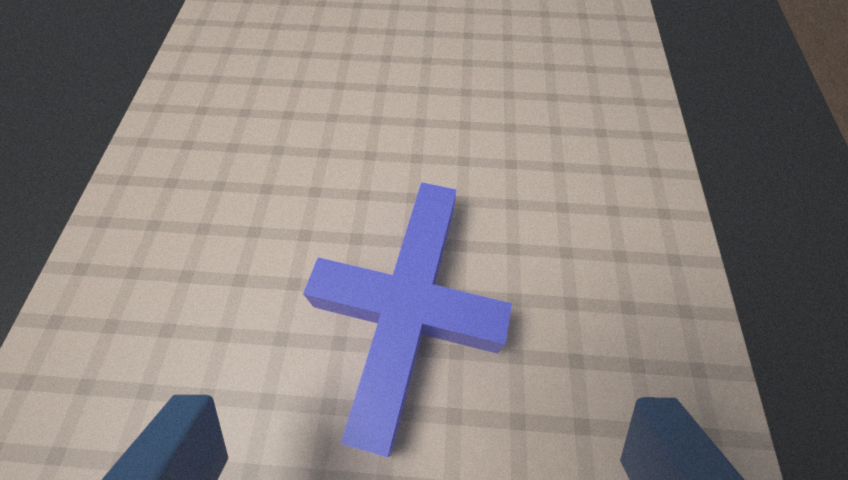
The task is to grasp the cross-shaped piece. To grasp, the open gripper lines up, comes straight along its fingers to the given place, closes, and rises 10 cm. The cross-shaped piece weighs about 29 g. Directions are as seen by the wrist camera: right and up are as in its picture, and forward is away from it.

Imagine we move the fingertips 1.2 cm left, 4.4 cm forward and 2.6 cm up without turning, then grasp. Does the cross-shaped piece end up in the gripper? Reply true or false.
true

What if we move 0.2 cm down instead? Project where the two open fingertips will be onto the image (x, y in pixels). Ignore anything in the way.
[221, 438] and [627, 441]

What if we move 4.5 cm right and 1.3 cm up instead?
[414, 374] and [821, 377]

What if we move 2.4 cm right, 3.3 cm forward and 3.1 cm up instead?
[348, 282] and [651, 284]

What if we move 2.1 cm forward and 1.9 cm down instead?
[257, 464] and [590, 466]

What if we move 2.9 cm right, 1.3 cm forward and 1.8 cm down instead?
[355, 474] and [712, 476]
